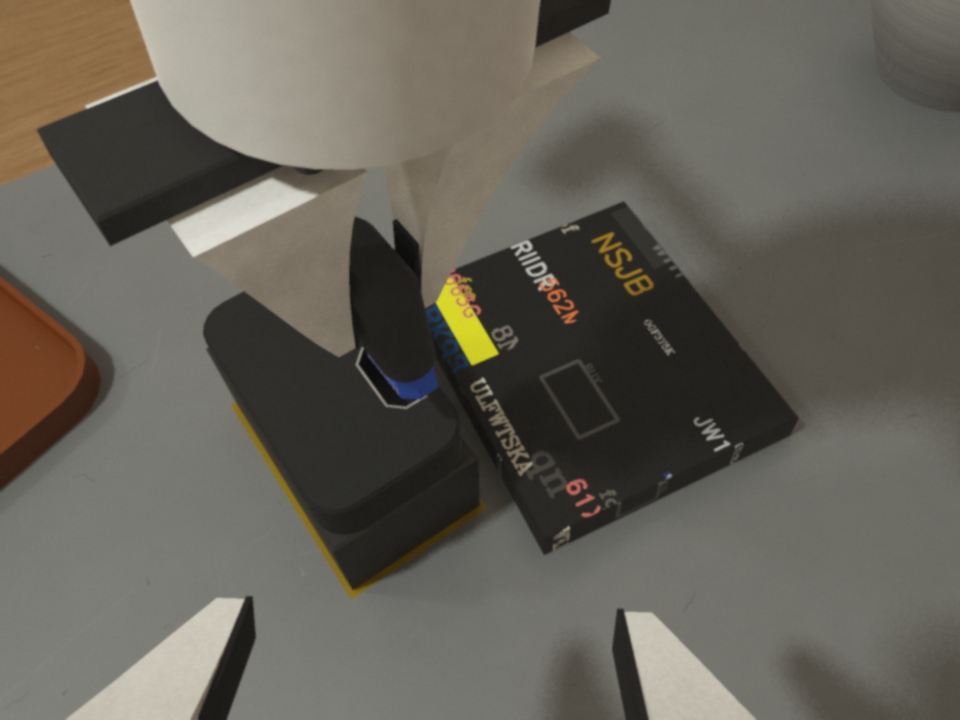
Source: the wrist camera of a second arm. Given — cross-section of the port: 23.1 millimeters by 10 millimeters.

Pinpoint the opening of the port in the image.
(387, 375)
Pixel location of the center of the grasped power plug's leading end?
(399, 367)
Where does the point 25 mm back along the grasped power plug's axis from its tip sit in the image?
(383, 317)
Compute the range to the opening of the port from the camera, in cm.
24.5 cm
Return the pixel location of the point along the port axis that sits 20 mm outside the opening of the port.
(379, 338)
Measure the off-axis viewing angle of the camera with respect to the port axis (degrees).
29.9
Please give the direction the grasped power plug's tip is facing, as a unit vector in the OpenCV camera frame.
[0.06, 0.47, 0.88]
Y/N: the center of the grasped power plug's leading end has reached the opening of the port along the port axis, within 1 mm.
No
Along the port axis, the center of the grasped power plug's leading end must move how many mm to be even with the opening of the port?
20.9 mm
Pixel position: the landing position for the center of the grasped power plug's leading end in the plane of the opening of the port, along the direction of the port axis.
(406, 404)
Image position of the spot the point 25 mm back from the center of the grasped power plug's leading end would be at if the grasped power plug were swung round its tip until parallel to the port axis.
(389, 314)
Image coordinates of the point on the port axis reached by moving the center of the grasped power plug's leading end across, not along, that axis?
(379, 336)
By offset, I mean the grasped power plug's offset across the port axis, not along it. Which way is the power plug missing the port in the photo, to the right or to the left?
It's missing it to the right.
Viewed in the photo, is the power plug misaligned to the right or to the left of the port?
Right
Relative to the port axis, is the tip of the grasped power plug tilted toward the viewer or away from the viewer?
Away
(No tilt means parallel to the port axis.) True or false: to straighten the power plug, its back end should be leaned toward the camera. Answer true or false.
false
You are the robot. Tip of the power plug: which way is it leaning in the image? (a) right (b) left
a
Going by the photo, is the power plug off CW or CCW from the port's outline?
It's off 1.8° CCW.
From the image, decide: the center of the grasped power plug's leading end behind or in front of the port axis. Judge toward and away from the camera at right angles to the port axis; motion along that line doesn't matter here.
In front
